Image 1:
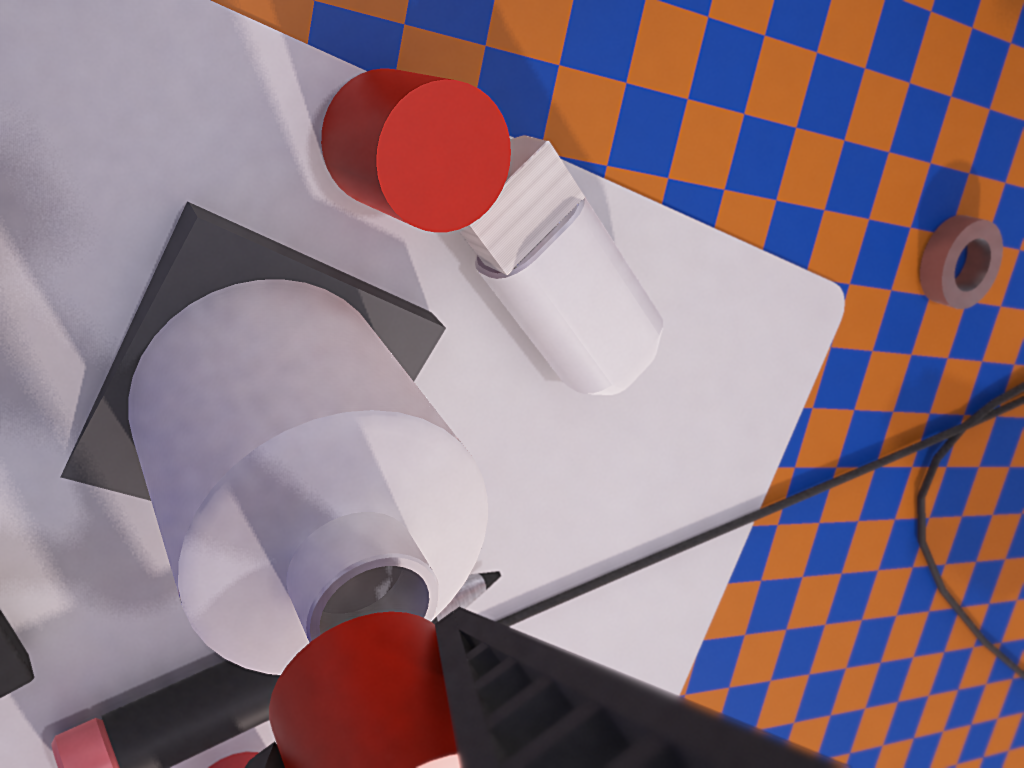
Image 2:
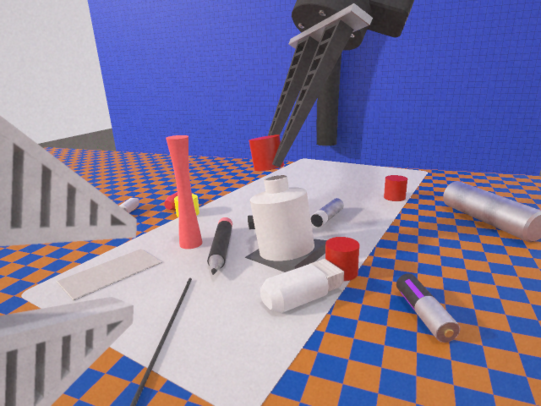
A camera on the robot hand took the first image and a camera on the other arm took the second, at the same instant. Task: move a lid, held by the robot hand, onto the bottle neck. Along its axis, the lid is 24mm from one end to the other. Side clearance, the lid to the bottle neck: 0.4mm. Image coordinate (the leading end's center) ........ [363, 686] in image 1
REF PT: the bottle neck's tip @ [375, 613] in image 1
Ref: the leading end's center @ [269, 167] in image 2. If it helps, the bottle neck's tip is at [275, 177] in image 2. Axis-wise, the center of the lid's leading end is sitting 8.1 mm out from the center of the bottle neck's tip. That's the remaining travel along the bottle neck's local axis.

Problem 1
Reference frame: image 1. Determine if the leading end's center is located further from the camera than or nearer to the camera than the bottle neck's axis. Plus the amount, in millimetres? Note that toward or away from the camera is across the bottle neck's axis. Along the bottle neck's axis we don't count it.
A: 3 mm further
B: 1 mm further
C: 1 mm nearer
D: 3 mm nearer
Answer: A

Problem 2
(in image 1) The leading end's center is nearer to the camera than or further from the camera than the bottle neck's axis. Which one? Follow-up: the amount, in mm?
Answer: further, 3 mm

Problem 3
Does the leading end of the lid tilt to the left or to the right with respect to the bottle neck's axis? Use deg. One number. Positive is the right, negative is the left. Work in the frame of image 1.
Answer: 0

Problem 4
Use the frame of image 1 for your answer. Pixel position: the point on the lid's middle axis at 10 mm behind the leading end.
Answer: [389, 744]

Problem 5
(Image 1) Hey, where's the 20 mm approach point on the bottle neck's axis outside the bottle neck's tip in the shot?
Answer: [431, 719]

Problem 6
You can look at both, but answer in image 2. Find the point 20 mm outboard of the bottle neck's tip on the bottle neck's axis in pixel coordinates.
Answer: [271, 152]

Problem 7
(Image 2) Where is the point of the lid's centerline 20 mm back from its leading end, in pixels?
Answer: [265, 142]

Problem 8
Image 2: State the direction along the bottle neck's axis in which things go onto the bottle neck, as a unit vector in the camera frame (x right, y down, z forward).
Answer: [0.16, 0.95, 0.26]

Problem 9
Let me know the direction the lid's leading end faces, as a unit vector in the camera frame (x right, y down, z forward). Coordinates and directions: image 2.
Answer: [0.16, 0.95, 0.26]

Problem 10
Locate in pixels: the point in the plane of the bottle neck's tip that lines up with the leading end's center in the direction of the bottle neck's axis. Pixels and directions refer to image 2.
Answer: [270, 177]

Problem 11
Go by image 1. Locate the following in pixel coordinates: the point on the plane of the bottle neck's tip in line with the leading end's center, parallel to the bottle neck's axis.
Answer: [343, 645]

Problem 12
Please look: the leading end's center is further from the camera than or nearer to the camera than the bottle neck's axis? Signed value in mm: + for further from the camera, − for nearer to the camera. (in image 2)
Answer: 5
